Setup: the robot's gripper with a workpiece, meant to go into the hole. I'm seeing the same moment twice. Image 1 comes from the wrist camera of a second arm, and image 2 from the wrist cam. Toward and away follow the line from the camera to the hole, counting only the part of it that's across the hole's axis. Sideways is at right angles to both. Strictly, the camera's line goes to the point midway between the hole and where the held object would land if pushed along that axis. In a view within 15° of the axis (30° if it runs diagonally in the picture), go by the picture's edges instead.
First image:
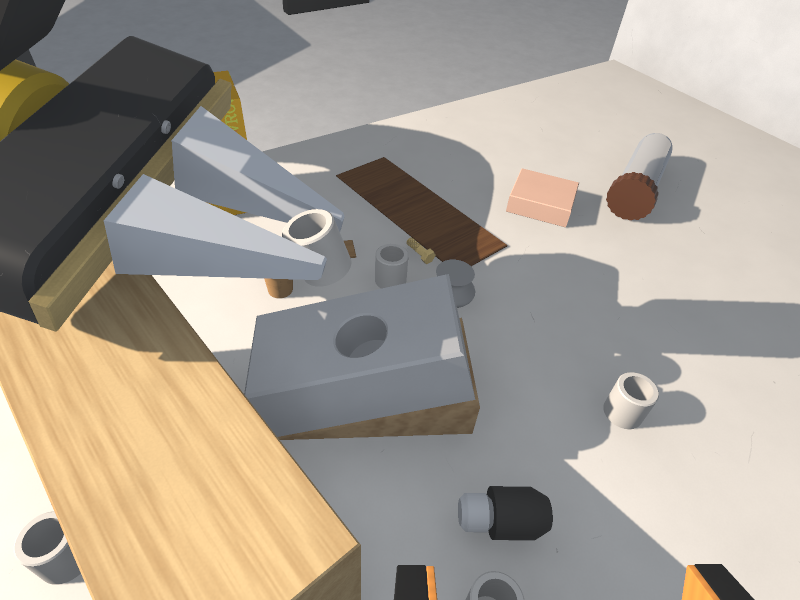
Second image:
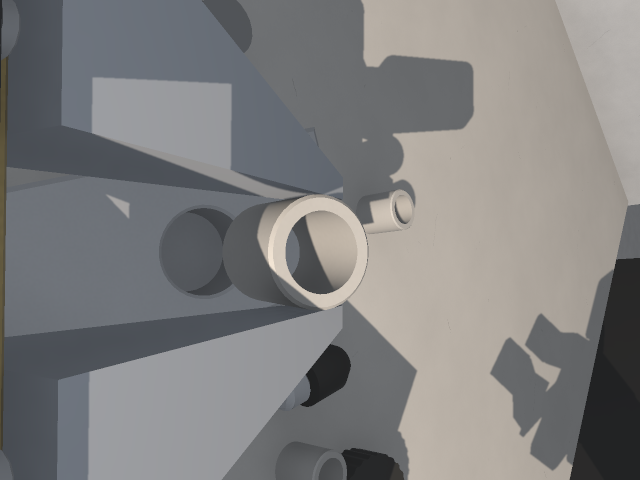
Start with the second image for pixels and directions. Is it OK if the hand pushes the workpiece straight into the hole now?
Yes. It's lined up and straight, so push it straight in.

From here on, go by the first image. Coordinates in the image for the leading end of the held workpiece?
(326, 267)

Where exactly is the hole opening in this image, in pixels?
(360, 334)

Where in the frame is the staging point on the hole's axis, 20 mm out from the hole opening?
(347, 306)

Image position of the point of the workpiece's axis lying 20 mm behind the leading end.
(309, 231)

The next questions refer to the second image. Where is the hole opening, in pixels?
(206, 251)

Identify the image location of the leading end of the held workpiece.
(268, 252)

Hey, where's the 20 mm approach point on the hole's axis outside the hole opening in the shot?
(232, 251)

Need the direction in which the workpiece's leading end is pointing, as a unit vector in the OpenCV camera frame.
[-0.50, 0.02, 0.86]

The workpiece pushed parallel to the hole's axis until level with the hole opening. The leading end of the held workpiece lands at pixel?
(202, 252)

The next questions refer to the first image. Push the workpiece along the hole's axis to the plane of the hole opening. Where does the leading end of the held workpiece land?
(358, 334)
